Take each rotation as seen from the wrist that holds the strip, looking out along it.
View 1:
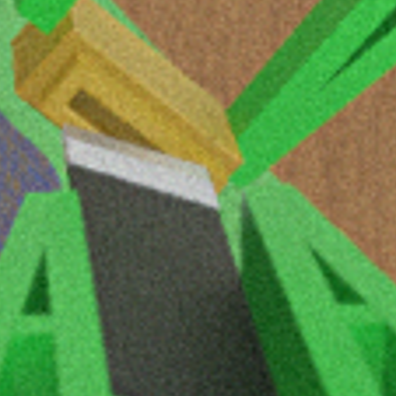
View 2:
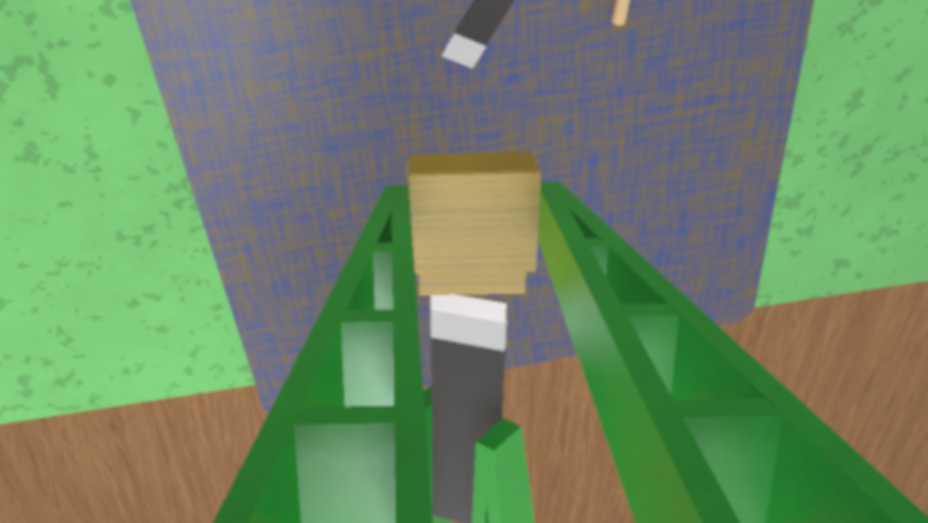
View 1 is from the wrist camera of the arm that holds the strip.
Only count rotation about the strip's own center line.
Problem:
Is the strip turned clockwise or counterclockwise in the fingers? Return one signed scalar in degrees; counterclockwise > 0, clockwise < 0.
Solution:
-20
